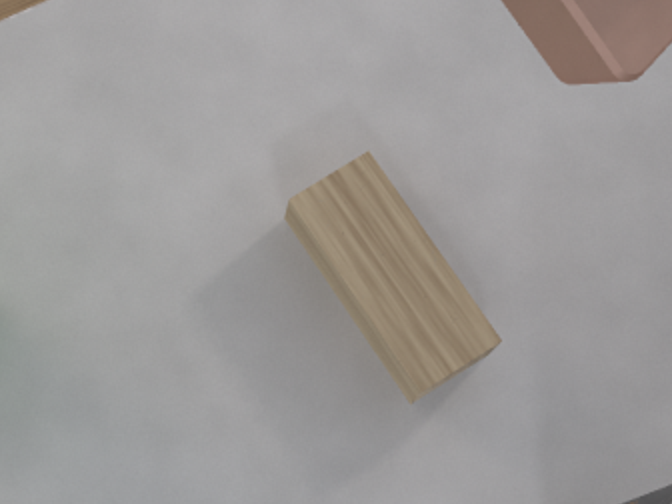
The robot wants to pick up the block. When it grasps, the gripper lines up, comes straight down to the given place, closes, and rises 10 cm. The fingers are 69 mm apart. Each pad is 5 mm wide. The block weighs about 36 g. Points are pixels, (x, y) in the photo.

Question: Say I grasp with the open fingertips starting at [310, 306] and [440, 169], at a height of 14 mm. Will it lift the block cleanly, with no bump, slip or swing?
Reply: Yes.
